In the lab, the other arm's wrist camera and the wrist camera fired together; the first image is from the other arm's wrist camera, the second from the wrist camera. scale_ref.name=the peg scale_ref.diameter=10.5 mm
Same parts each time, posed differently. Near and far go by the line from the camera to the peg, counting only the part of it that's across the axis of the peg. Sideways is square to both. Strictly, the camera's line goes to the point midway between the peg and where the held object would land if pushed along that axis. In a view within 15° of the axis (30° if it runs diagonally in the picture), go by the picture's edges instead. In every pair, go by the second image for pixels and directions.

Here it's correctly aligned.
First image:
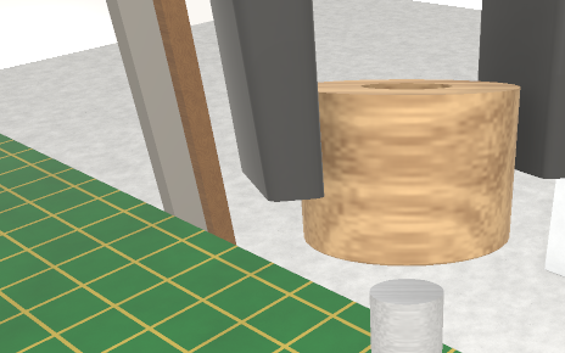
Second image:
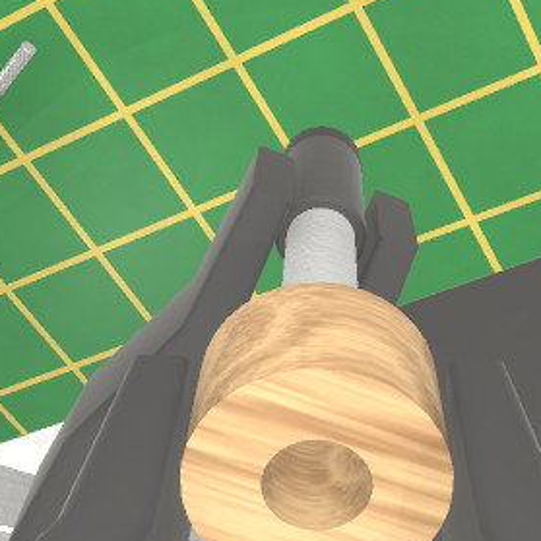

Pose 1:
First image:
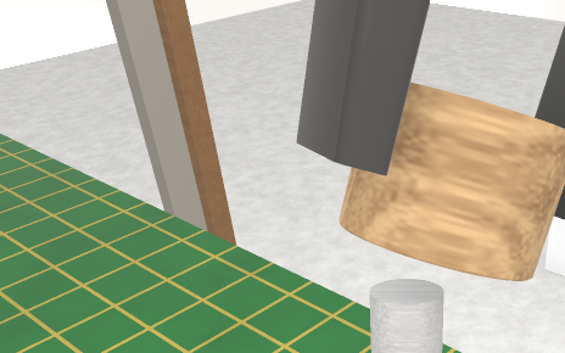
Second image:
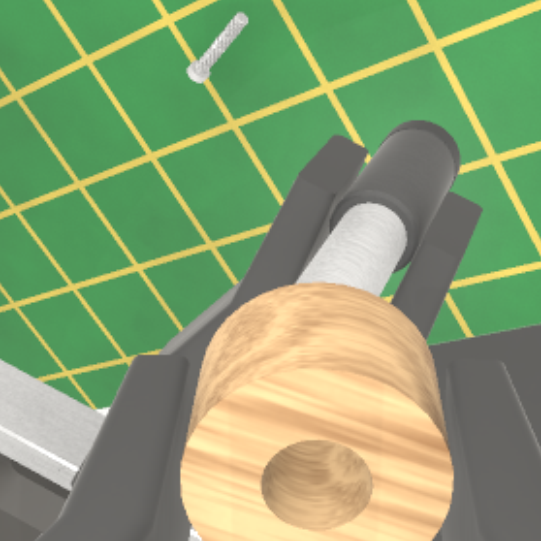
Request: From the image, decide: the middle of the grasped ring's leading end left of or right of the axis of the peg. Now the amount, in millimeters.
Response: right, 4.0 mm
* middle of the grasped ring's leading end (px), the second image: (318, 386)
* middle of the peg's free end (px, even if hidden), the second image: (302, 346)

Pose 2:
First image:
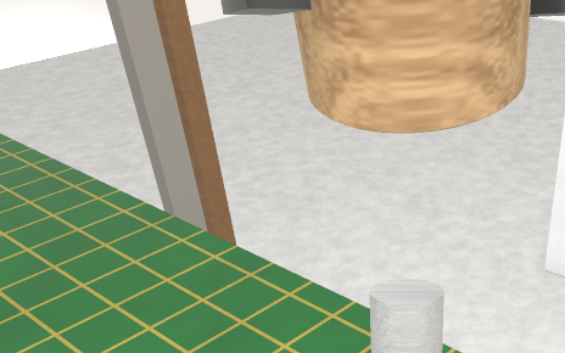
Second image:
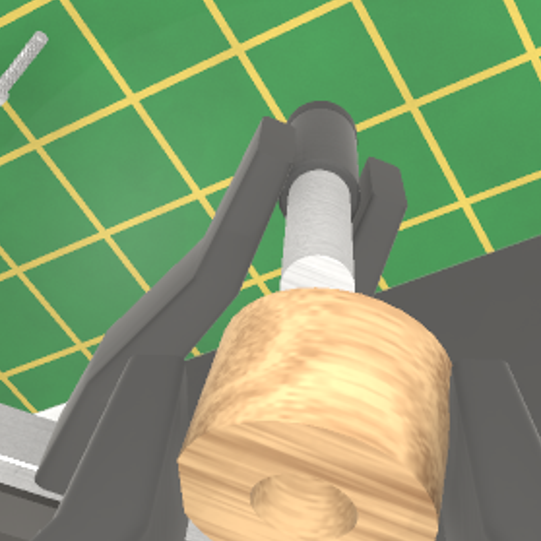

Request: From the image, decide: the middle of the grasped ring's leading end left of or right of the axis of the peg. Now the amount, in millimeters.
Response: right, 2.4 mm
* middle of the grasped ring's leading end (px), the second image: (336, 372)
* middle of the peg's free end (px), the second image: (317, 289)

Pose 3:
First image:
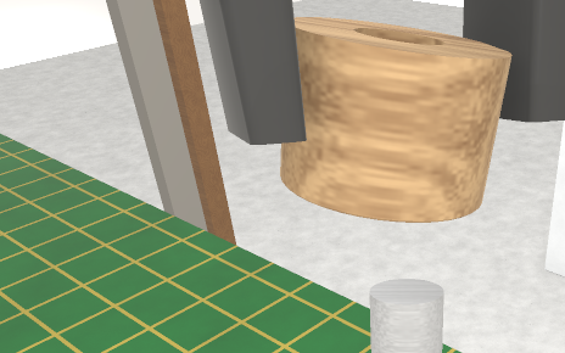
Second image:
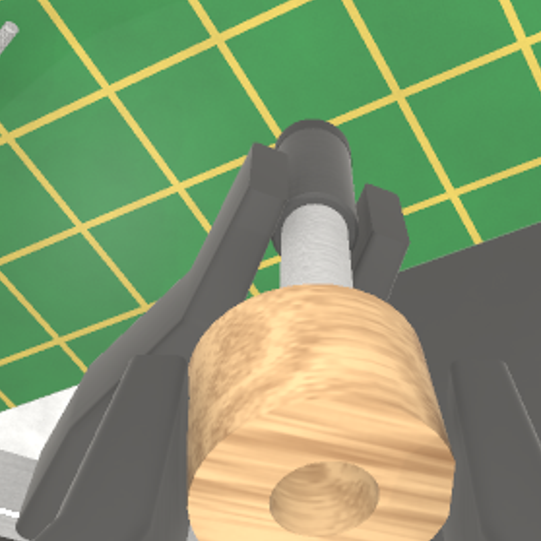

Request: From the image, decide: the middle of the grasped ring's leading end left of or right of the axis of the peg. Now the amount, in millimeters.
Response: left, 1.5 mm
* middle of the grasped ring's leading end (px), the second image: (306, 377)
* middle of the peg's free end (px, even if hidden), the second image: (318, 348)
